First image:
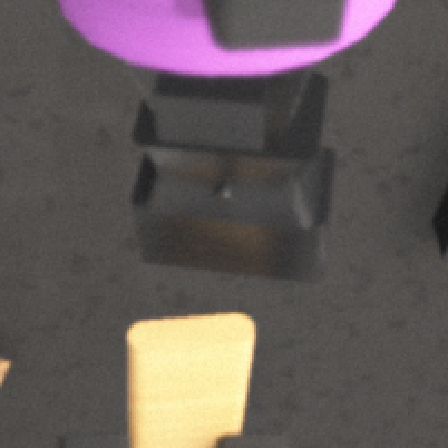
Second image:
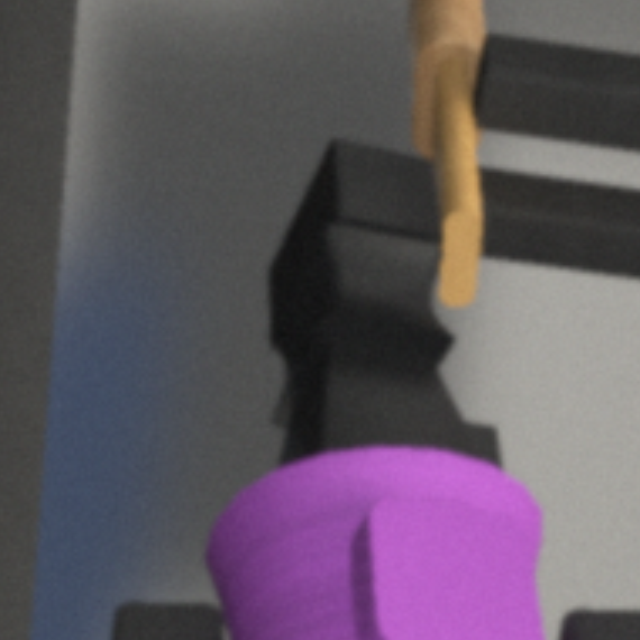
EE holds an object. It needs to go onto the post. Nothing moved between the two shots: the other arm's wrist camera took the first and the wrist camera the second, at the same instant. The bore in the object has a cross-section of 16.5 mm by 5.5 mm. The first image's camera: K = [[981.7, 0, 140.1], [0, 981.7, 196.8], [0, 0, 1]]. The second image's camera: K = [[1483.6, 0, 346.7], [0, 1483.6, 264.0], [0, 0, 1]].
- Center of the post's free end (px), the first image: x=191, y=332
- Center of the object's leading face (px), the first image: x=236, y=236
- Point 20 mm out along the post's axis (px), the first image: x=200, y=216
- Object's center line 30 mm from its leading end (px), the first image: x=229, y=62
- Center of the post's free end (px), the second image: x=460, y=260
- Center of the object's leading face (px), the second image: x=347, y=217
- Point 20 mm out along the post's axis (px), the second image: x=469, y=384
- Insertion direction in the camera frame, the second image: [0.01, -0.67, 0.74]
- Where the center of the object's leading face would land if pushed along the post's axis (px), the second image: x=347, y=208
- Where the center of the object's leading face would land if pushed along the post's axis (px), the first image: x=235, y=245
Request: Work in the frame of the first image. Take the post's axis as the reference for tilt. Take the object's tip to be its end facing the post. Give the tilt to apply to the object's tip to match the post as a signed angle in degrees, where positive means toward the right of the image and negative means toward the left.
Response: -5°
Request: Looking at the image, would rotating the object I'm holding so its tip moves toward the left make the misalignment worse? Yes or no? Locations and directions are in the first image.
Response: No
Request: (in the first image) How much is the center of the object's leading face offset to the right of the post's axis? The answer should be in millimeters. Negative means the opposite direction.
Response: 4
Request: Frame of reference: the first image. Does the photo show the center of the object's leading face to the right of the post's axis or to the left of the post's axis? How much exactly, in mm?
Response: Right, 4 mm
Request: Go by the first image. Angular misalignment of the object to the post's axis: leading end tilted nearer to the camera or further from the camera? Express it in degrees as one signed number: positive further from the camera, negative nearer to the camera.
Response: 5
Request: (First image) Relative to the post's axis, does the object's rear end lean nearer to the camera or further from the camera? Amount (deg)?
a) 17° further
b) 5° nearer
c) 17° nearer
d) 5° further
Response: b
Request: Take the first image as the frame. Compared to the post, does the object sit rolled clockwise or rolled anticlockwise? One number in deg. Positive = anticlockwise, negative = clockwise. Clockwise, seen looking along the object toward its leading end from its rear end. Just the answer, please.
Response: -19
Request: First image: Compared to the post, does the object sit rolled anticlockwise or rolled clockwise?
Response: Clockwise
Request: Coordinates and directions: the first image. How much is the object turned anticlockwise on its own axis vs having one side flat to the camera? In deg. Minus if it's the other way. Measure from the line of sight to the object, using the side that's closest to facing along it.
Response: -11
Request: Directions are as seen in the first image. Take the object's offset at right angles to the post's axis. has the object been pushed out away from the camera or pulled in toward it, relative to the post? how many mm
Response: pushed out away from the camera, 15 mm
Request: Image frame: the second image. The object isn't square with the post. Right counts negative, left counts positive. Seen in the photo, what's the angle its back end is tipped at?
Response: -3°
